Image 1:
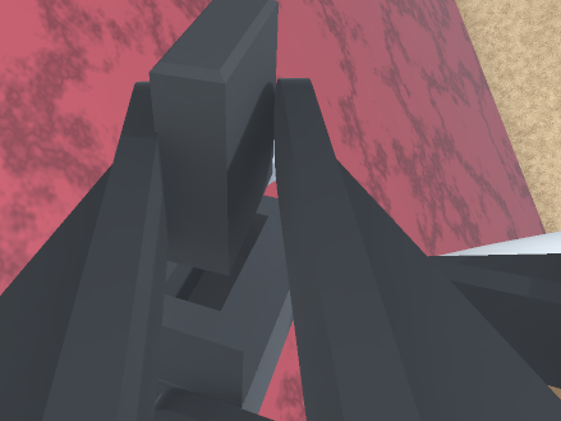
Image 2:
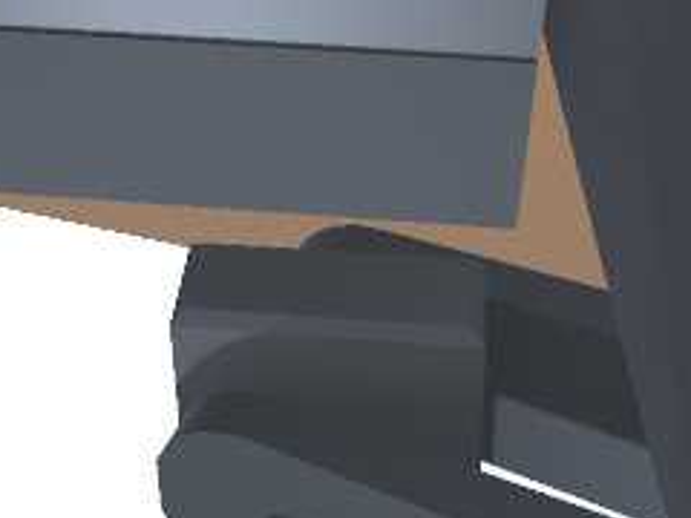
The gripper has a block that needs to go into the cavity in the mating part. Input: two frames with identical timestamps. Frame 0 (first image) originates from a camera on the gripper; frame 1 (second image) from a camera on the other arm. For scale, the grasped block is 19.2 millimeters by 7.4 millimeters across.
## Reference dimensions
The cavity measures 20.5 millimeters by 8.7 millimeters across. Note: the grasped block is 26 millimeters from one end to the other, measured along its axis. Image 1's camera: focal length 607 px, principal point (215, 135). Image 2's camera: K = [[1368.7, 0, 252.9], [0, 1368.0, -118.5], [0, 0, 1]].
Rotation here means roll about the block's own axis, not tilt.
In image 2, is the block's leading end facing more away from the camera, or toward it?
toward
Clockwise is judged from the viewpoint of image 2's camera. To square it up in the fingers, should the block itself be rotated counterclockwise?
no
